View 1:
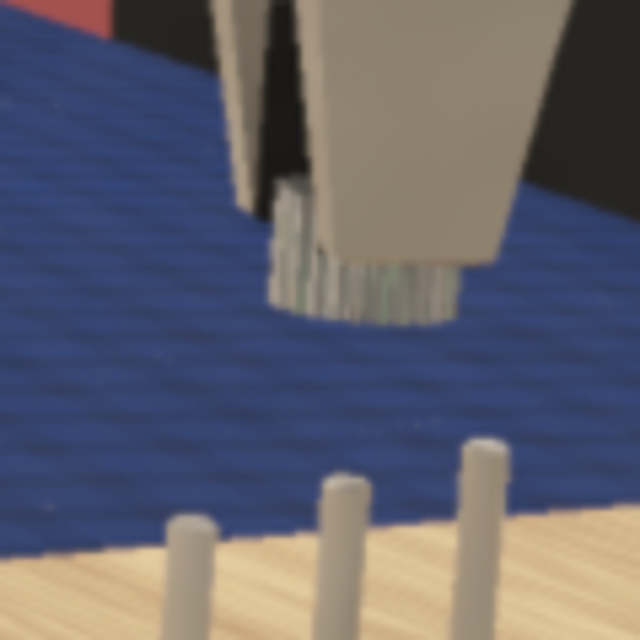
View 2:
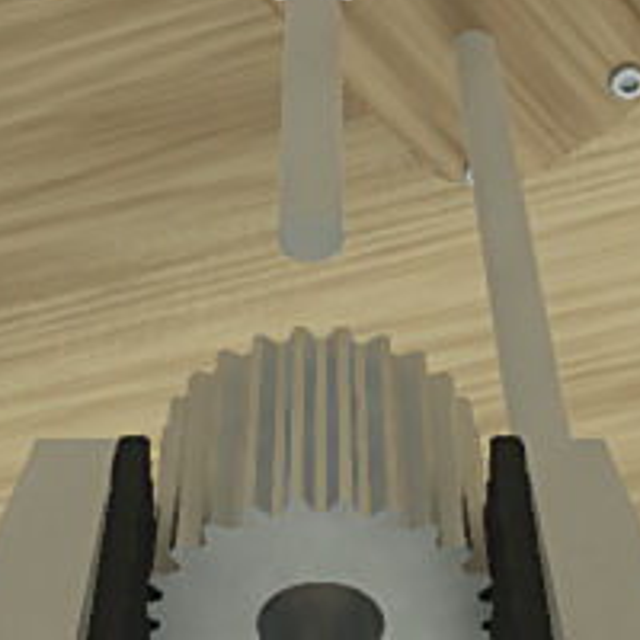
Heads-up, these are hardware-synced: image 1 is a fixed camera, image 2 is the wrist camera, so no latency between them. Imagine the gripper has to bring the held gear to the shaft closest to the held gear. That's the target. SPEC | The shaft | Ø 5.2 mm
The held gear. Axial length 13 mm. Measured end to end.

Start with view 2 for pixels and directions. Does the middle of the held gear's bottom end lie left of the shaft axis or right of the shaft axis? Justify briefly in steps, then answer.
Leading end at (320,445), shaft at (310,242)
Gap along the axis ≈ 18.6 mm
Pushed straight on, it lands at (320,249)
Its miss has a component of 10.1 px right
Scale that way ≈ 13.18 px/mm
Offset = 10.1 / 13.18 = 0.8 mm
Final answer: right

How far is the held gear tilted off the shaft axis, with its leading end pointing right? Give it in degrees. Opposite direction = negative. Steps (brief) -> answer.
Leading end at (320,445)
10 mm back along its center line: (320,583)
If it were straight, that would be at (320,583)
The difference has a component of 0.2 px left
At about 17.21 px/mm, that's 0.2 / 17.21 = 0.0 mm
Its rear end leans asin(0.0 / 10) = 0° that way
Final answer: 0
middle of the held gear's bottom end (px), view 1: (362,307)
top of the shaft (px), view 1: (347,479)
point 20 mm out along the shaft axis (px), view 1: (360,295)
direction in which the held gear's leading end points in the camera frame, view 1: [-0.07, 0.99, 0.08]
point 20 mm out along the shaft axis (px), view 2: (308,455)
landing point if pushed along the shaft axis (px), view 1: (349,477)
